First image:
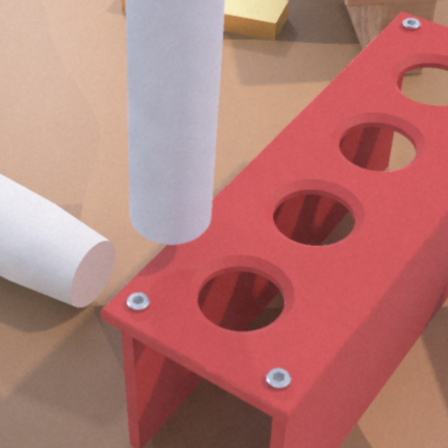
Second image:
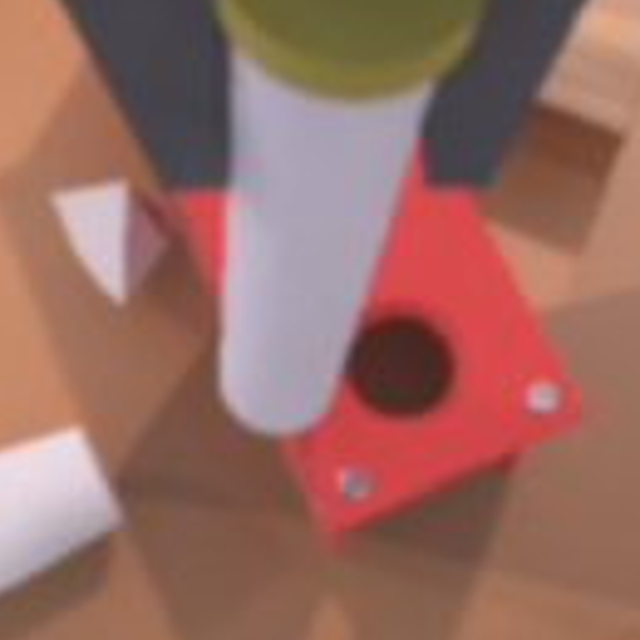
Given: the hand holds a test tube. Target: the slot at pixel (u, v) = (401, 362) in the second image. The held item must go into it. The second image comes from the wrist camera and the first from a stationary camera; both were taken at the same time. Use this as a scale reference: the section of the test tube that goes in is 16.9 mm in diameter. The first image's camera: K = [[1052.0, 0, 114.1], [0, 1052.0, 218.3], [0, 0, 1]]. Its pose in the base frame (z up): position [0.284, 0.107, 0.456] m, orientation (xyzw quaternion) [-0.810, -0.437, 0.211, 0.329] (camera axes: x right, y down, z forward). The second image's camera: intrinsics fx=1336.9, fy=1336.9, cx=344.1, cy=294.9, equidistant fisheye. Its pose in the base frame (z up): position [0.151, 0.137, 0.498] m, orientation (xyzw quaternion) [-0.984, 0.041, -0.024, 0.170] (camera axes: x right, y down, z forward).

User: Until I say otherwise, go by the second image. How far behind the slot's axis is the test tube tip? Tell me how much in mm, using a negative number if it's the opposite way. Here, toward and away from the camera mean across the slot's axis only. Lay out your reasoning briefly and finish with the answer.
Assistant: The second image: bottom at (277, 381), slot at (401, 362)
The first image: bottom at (170, 217), slot at (241, 292)
Let g be the gap along the axis, d the offset away from the second image's camera, and s the offset to the right in the second image
s ≈ -18.7 mm
In the second image it looks -7.3 mm out along the axis: 0.3 g + 0.94 d + 0.14 s = -7.3
In the first image it looks 14.9 mm out along the axis: 0.67 g + 0.35 d - 0.66 s = 14.9
Solving: g = 7.7 mm, d = -7.4 mm
So: -7.4
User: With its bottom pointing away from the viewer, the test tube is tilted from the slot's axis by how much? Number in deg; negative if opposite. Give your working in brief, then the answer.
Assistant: If it were straight, the test tube would be seen about 16° from end-on
It's seen about 16° from end-on
Its back end leans 16 - 16 = 0°
So: 0
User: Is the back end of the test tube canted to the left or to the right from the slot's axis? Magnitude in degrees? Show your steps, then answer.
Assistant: Bottom at (277, 381)
50 mm back along its center line: (298, 261)
If it were straight, that would be at (271, 261)
The difference has a component of 26.9 px to the right
At about 8.63 px/mm, that's 26.9 / 8.63 = 3.1 mm
Its back end leans asin(3.1 / 50) = 4° that way, so its bottom points to the left
So: right, 4 degrees
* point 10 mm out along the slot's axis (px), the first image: (242, 258)
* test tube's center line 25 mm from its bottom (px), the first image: (172, 128)
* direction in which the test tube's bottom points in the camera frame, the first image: [0.02, 0.68, 0.73]
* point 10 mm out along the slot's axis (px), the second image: (405, 343)
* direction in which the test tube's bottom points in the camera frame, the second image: [-0.10, 0.34, 0.94]
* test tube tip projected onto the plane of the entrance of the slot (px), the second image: (278, 395)
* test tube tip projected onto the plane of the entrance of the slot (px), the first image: (170, 243)
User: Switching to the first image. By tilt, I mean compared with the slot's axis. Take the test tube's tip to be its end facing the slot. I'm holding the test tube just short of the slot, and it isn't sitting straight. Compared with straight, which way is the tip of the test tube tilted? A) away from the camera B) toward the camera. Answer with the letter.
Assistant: A
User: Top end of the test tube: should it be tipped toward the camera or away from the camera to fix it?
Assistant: away
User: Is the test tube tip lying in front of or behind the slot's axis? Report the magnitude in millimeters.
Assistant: behind, 13.8 mm
